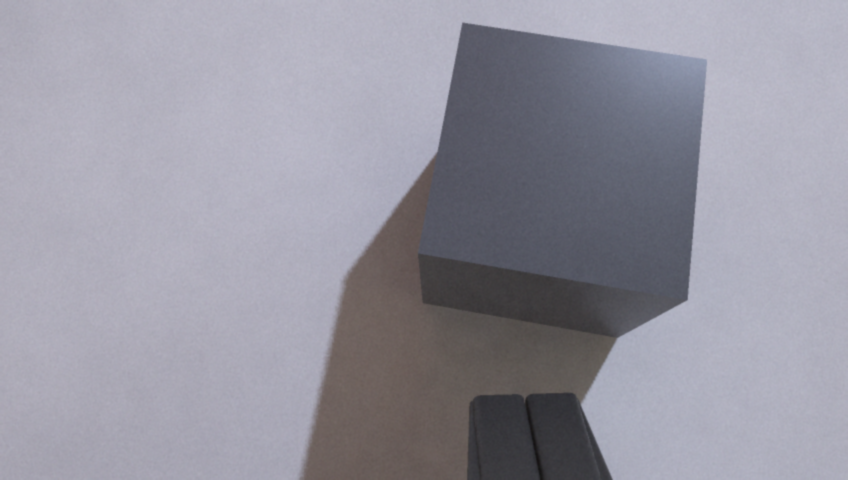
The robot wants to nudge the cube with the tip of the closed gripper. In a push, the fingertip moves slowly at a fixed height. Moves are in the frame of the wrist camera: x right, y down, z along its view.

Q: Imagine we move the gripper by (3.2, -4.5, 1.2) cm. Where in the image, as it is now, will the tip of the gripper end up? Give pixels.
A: (664, 198)

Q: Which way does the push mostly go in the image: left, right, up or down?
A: up

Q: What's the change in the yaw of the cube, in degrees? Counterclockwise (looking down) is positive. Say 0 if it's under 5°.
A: 41

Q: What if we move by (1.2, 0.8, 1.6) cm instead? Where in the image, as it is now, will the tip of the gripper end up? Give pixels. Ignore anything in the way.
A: (567, 443)

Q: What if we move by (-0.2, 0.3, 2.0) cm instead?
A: (500, 416)
